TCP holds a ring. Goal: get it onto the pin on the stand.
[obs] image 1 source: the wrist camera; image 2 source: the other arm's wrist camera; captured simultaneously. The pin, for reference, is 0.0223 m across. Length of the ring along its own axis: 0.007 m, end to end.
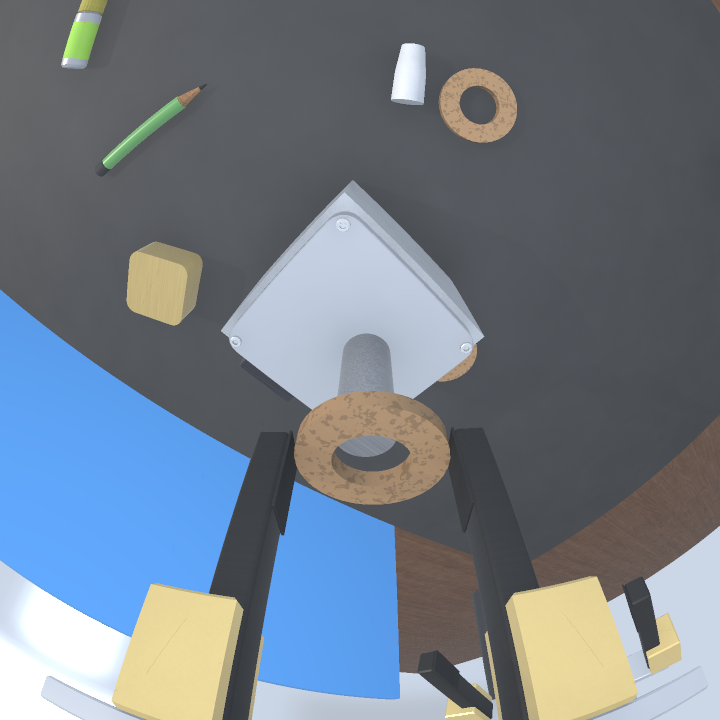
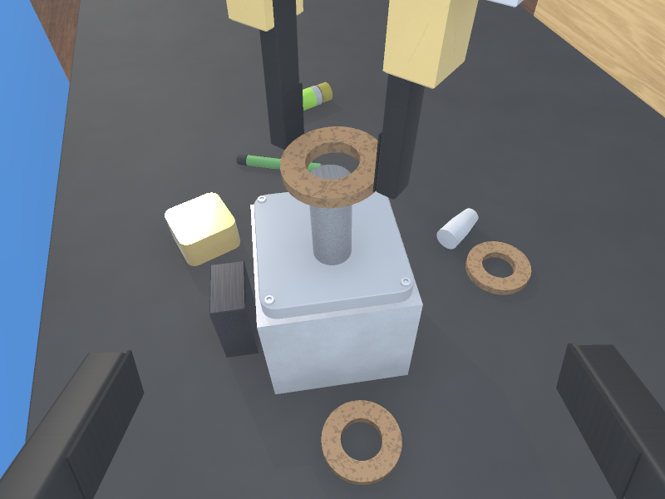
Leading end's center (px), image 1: (372, 447)
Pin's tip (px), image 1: (365, 434)
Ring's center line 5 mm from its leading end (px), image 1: (372, 459)
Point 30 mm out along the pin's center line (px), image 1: (364, 505)
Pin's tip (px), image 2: (329, 179)
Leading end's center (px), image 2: (333, 170)
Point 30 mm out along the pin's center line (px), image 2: (327, 127)
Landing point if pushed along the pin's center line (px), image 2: (333, 180)
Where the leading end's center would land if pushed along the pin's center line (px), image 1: (372, 434)

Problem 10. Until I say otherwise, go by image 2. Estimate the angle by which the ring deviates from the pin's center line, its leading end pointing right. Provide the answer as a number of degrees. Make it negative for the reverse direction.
3

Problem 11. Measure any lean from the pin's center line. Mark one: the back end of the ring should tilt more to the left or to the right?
right

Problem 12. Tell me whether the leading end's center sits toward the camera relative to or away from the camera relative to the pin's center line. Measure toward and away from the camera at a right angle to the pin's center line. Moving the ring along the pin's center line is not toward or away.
Toward

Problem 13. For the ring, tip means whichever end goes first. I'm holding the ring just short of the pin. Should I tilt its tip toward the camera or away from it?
Toward the camera.

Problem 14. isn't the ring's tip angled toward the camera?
no

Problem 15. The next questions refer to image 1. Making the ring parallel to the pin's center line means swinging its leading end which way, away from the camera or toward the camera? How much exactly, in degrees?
Away, 4 deg

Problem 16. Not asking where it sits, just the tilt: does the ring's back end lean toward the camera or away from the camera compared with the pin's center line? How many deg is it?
Away, 4 deg
